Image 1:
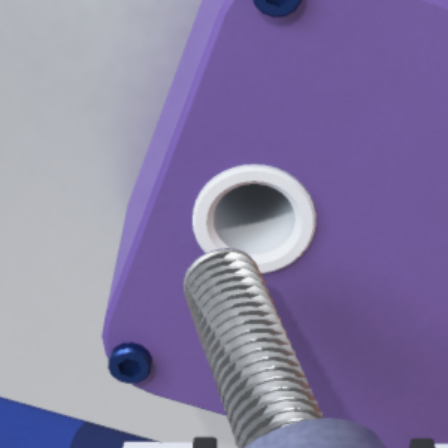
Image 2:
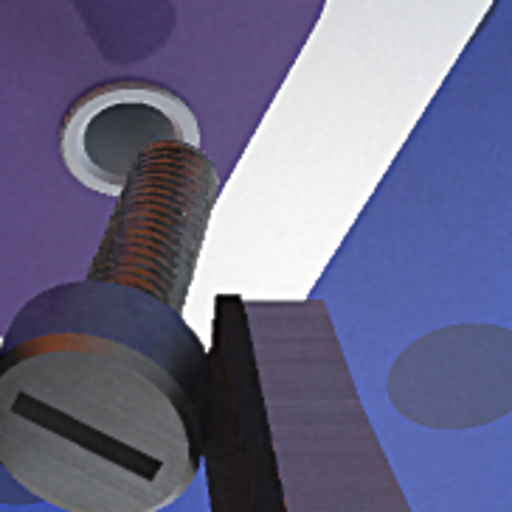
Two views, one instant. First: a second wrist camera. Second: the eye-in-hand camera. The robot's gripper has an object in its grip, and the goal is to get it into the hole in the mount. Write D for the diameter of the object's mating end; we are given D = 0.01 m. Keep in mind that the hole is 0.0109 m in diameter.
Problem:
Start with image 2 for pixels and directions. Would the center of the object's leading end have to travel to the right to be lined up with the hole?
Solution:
no
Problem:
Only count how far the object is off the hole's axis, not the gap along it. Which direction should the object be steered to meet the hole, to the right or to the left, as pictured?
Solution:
It should be steered to the left.
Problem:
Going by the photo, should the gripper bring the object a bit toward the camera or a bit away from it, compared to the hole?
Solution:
A bit away from the camera, 1.7 mm.
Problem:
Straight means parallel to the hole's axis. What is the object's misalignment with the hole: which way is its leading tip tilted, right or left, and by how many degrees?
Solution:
Right, 14 degrees
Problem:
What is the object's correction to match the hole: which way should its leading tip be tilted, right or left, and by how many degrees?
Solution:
Left, 14 degrees
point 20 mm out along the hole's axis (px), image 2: x=141, y=257
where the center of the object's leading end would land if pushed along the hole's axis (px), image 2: x=167, y=127
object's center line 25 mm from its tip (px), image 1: x=275, y=420
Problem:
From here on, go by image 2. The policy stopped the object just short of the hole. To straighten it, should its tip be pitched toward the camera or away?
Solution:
Its tip should be pitched toward the camera.
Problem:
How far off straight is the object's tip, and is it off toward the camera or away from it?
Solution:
9°, away from the camera
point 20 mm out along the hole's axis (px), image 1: x=254, y=309
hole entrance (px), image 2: x=129, y=143
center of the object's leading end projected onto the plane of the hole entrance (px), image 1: x=221, y=238
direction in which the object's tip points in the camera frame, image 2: [0.26, -0.38, 0.88]
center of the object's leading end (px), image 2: x=175, y=177
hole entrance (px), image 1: x=254, y=223
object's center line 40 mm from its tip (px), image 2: x=93, y=414
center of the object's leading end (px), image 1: x=219, y=277
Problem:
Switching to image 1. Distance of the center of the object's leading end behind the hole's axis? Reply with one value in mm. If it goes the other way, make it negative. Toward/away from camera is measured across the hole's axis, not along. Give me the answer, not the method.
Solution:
2.5
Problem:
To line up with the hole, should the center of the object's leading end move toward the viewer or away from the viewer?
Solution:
toward
